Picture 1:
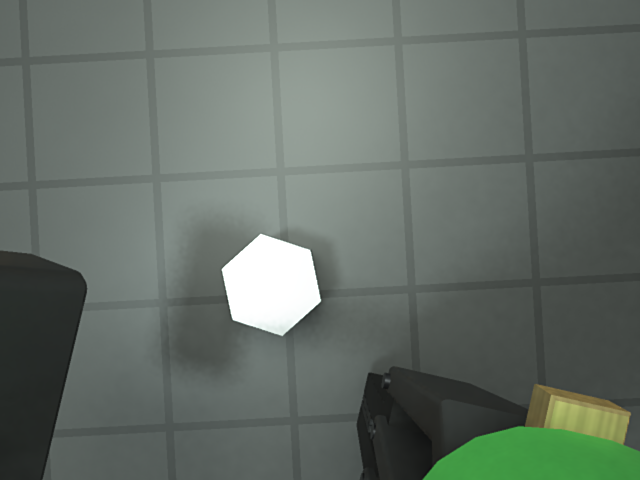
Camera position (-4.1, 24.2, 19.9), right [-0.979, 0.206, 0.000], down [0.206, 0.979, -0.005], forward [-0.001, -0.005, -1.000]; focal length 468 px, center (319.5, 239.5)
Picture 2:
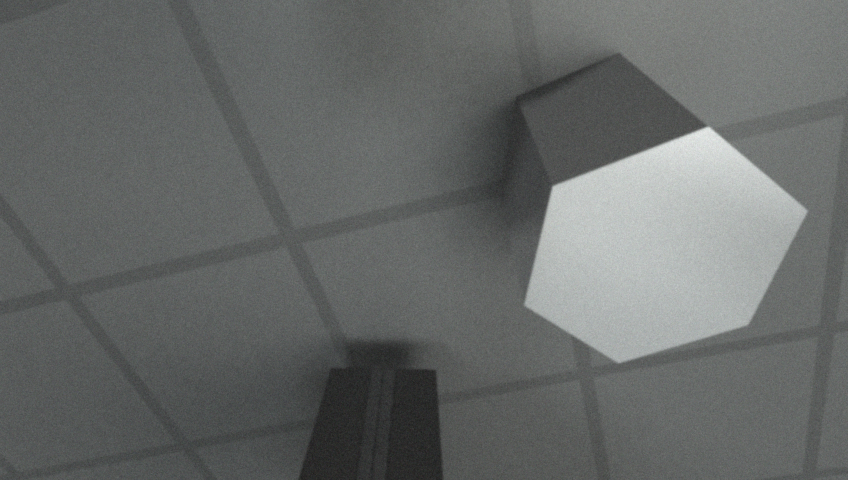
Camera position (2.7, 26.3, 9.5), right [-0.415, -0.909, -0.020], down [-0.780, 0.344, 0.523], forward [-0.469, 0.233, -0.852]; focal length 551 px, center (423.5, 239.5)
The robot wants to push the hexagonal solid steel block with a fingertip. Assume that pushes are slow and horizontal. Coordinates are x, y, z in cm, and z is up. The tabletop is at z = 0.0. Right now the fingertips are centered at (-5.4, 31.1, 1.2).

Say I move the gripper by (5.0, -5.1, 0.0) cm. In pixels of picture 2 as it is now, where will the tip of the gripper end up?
(537, 107)

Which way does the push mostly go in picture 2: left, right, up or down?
up

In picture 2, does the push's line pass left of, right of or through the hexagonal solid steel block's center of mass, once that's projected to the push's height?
Left of it

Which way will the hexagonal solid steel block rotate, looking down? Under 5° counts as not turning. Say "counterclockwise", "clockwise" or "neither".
clockwise
